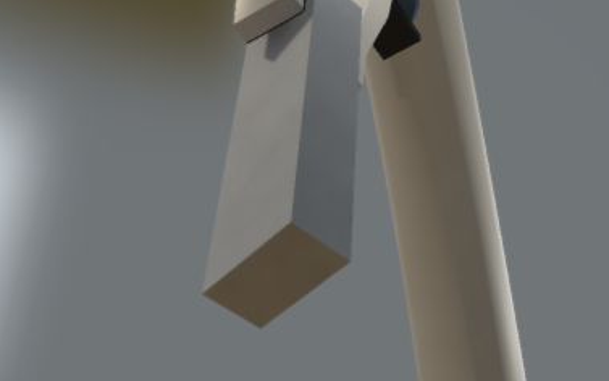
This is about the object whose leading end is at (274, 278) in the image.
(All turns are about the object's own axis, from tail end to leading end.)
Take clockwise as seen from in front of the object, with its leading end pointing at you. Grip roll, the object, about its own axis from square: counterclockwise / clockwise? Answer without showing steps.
counterclockwise
